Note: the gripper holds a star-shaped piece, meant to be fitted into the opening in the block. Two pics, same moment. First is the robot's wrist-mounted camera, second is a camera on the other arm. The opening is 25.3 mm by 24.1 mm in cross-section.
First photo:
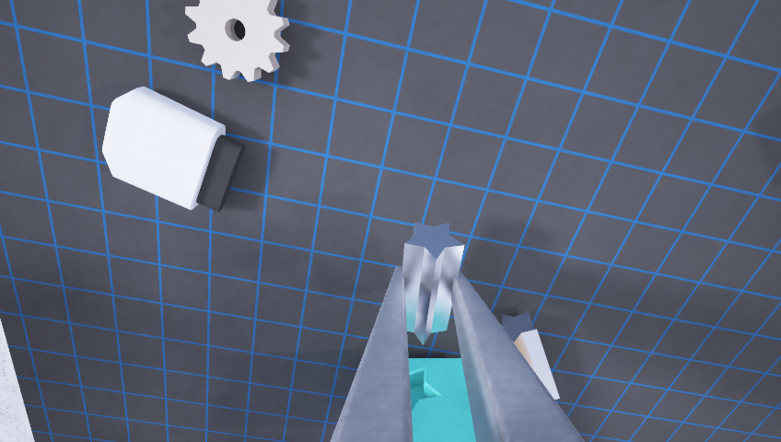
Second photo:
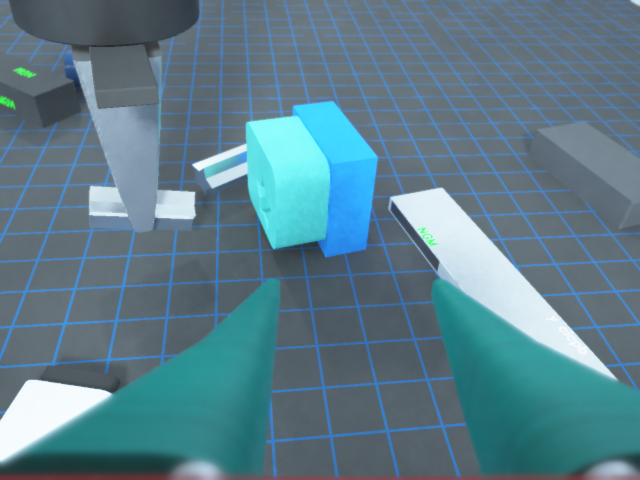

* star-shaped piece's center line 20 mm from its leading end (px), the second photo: (150, 207)
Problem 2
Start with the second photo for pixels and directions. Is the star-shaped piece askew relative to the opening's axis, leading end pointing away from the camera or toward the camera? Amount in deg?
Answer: 6° away
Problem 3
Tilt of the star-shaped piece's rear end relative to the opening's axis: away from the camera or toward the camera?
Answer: toward
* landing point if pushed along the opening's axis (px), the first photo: (419, 384)
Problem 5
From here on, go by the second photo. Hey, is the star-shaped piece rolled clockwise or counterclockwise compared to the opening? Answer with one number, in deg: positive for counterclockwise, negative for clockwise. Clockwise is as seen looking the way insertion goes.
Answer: 0
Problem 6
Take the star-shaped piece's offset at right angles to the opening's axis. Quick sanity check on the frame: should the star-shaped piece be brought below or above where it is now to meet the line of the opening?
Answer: Below
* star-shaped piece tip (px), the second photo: (191, 209)
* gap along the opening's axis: 35.8 mm
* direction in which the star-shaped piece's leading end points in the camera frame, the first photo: [-0.04, 0.77, 0.64]
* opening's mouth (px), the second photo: (263, 201)
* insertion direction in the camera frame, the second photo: [0.94, -0.18, 0.29]
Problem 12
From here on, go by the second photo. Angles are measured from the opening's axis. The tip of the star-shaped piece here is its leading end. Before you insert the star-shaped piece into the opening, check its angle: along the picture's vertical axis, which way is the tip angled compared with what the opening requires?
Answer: Down
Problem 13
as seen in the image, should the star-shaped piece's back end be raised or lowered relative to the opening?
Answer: it should be lowered.
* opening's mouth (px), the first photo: (408, 386)
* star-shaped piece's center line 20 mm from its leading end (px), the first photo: (426, 291)
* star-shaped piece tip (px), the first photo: (421, 323)
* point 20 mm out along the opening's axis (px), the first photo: (409, 353)
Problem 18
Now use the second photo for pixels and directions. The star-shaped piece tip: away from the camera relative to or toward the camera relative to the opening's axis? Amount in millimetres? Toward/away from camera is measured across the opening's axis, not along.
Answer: 4.6 mm away
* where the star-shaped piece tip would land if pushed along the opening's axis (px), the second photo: (260, 198)
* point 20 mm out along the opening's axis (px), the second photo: (224, 207)
